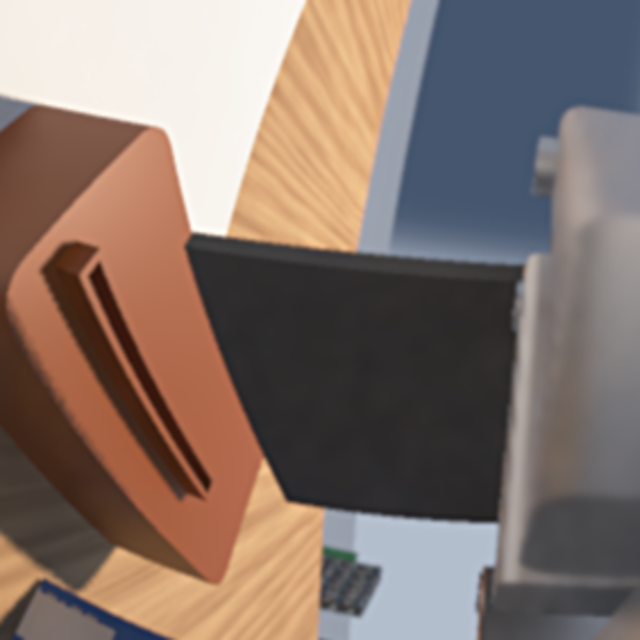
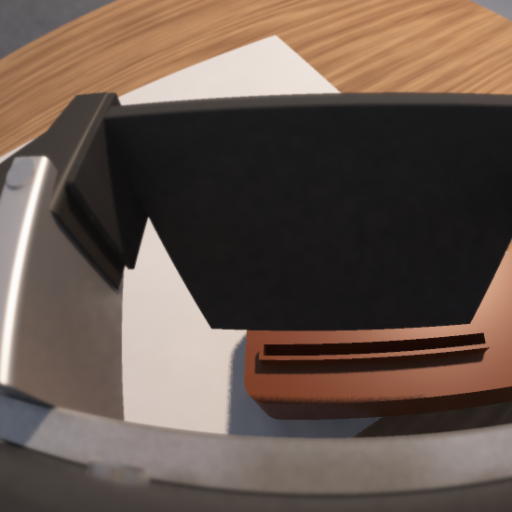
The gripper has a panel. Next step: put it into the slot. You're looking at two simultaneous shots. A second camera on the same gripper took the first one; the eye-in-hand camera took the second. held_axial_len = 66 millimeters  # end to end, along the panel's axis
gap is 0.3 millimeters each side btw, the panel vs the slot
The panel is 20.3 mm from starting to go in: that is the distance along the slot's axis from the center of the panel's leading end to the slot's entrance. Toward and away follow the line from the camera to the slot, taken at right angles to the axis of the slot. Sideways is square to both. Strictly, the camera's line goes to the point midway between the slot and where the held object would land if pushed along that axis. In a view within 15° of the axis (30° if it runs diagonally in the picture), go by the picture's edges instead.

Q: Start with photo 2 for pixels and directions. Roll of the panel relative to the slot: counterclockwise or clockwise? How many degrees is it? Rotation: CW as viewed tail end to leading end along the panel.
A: 1° clockwise
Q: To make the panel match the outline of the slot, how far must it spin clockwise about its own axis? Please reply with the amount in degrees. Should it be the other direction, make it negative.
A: -1
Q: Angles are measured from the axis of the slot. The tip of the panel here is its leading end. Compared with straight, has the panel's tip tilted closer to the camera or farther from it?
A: Closer to the camera.
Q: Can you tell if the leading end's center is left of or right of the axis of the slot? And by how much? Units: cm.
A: 1.05 cm left
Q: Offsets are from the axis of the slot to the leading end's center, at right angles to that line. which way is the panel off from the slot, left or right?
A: left
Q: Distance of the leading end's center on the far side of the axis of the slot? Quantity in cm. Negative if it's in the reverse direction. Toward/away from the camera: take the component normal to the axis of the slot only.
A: -0.24
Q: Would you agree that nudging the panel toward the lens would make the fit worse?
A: Yes
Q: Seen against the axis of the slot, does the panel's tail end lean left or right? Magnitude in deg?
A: 2° left
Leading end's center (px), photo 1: [243, 401]
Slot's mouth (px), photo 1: [159, 403]
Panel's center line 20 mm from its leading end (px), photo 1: [367, 420]
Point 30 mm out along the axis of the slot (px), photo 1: [313, 447]
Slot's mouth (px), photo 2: [377, 347]
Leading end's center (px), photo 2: [340, 325]
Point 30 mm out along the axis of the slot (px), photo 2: [387, 306]
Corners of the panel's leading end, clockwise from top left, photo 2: [213, 319], [468, 314], [469, 324], [211, 329]
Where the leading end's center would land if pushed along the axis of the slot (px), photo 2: [340, 350]
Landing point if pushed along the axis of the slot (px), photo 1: [138, 368]
